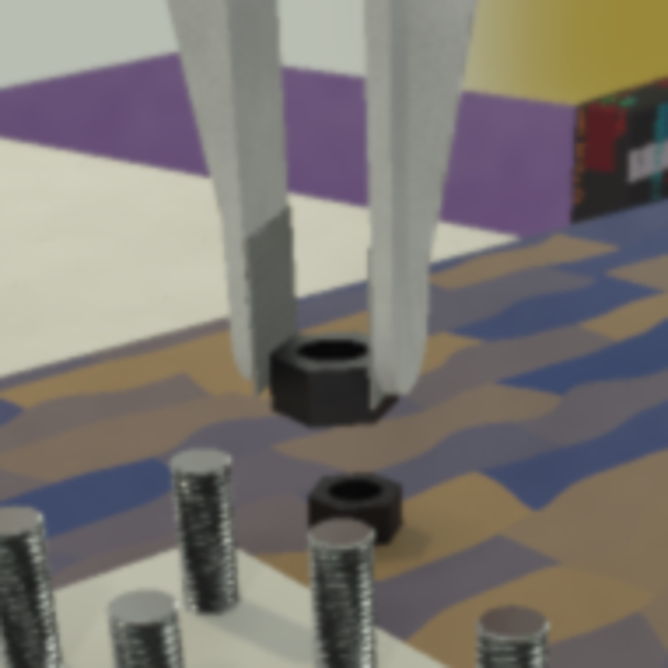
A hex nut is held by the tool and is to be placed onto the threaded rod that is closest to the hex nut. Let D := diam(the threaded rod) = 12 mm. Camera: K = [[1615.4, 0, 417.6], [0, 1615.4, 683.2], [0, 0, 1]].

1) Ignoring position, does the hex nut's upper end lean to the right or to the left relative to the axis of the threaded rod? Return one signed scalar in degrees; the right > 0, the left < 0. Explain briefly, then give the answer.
Leading end at (335, 407)
10 mm back along its center line: (333, 351)
If it were straight, that would be at (333, 351)
The difference has a component of 0.3 px to the right
At about 5.91 px/mm, that's 0.3 / 5.91 = 0.1 mm
Its upper end leans asin(0.1 / 10) = 1° that way, so its leading end points to the left
Answer: +1
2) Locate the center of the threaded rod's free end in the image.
(340, 532)
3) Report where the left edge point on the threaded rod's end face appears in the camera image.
(308, 533)
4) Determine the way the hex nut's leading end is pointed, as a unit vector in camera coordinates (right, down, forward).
[0.00, 0.87, 0.50]
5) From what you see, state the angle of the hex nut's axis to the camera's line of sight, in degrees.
70°
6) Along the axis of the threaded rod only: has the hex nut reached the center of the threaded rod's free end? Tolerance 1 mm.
No
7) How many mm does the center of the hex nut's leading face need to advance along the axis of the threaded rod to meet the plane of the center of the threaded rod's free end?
22.8 mm
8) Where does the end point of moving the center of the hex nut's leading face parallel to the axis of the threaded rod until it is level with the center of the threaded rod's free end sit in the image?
(339, 527)
